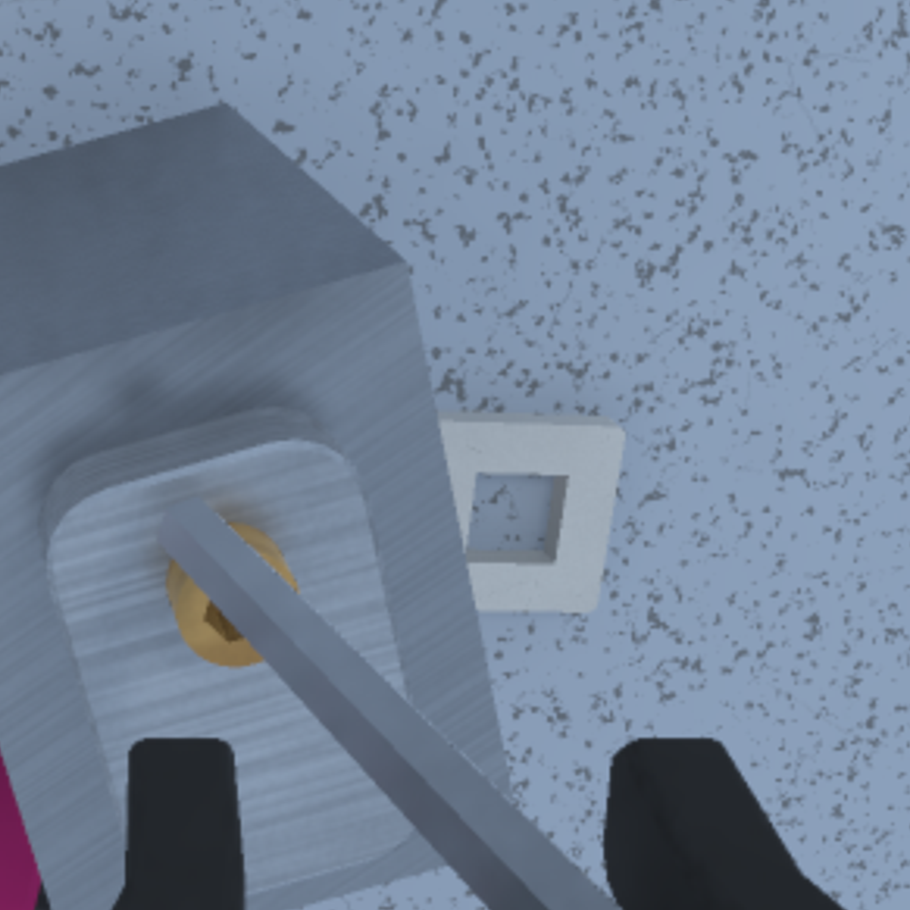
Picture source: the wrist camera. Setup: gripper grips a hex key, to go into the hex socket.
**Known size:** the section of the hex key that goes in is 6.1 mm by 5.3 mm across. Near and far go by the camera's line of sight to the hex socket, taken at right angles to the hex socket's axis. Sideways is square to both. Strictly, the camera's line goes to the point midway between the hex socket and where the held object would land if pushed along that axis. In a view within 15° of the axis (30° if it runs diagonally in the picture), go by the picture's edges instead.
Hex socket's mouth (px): [239, 609]
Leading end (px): [187, 527]
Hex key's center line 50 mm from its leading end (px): [417, 766]
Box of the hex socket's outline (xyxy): [204, 576, 273, 641]
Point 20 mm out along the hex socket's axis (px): [277, 700]
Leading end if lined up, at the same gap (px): [240, 611]
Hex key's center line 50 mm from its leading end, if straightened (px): [289, 781]
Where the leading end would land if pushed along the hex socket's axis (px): [186, 525]
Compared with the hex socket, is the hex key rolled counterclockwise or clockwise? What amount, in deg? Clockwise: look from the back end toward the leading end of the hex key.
Counterclockwise, 1 degree
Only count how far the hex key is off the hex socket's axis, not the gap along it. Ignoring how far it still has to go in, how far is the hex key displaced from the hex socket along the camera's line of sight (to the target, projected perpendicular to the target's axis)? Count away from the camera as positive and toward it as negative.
-9.5 mm
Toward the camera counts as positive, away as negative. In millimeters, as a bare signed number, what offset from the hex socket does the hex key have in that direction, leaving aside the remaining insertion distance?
9.5
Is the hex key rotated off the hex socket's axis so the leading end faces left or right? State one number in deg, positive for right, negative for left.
-9
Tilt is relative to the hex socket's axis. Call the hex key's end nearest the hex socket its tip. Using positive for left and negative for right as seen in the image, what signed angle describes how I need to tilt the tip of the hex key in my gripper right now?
-9°
